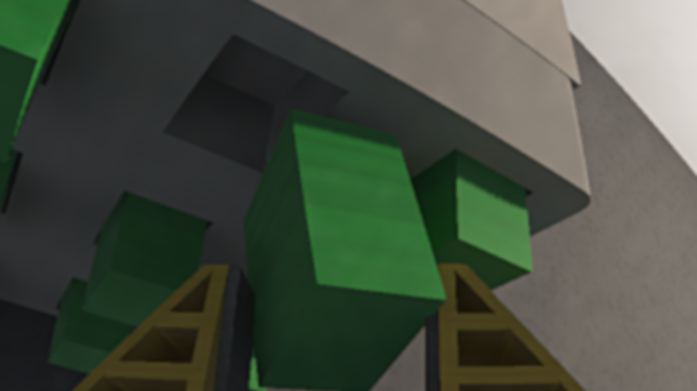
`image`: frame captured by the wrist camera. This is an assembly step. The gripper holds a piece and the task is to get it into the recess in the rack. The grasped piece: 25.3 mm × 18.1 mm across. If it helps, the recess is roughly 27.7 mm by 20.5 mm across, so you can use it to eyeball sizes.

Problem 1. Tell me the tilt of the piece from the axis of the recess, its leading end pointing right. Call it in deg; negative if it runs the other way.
-10
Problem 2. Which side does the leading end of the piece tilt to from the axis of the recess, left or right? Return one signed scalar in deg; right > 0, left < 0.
-10
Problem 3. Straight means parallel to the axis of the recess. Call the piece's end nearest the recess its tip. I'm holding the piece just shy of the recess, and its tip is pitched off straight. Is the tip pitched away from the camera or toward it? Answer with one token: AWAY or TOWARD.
AWAY
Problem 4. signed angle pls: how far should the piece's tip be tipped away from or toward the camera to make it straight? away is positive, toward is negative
-13°
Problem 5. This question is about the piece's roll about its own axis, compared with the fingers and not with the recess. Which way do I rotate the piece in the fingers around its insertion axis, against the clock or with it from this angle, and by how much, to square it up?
Against the clock, 28°
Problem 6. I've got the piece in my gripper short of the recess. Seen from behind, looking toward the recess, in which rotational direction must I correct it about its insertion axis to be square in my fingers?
Counter-clockwise
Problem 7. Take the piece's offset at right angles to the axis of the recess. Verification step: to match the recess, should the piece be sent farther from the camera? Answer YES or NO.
NO
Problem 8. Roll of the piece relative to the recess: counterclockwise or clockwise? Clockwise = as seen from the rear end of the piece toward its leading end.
counterclockwise
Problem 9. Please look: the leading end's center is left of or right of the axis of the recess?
right
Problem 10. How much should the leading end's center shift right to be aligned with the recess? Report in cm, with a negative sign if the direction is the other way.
-1.3
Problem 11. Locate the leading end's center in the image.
x=315, y=178
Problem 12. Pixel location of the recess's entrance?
x=249, y=111
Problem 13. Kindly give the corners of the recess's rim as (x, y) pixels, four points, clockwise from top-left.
x=232, y=33, x=349, y=91, x=263, y=173, x=162, y=132
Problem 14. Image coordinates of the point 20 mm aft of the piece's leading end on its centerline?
x=331, y=270
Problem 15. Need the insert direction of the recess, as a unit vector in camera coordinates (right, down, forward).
[0.00, -0.90, 0.44]
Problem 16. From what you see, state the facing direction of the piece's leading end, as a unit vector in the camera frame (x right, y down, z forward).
[-0.23, -0.79, 0.57]
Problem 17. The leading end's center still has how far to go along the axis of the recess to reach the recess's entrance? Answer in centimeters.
0.6 cm
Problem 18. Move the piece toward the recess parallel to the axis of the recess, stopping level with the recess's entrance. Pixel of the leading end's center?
x=318, y=152
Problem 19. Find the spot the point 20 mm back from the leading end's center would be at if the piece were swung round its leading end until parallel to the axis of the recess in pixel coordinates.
x=305, y=284
